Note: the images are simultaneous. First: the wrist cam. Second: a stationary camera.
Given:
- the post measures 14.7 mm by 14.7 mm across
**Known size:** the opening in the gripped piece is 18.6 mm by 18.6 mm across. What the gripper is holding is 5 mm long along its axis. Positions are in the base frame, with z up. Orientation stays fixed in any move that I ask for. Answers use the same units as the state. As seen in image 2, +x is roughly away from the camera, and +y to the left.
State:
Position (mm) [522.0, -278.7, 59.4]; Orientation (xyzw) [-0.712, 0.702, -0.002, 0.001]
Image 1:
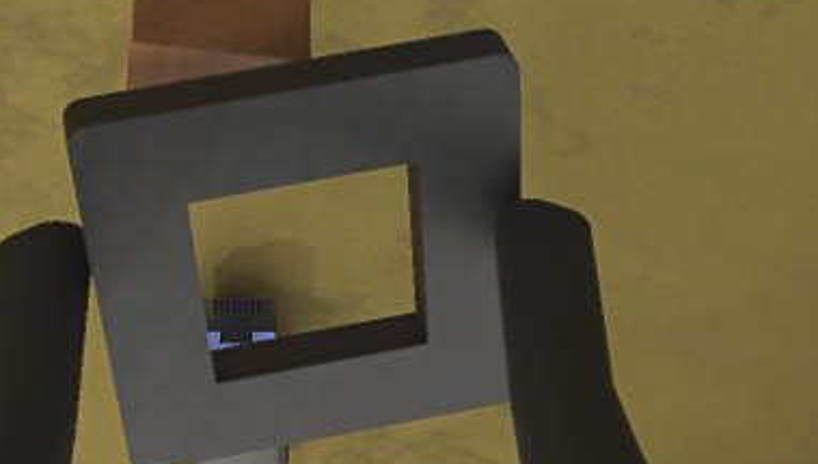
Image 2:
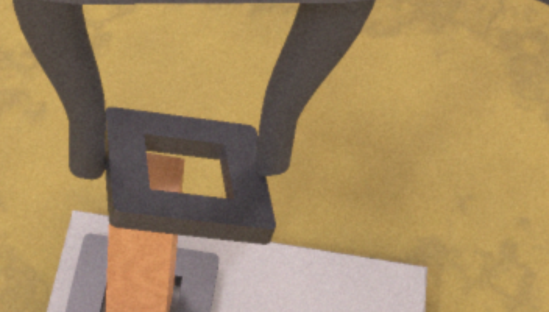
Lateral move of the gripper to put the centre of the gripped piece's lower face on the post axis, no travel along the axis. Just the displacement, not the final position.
[7.2, 7.3, 0.0]

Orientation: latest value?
[-0.712, 0.702, -0.002, 0.001]
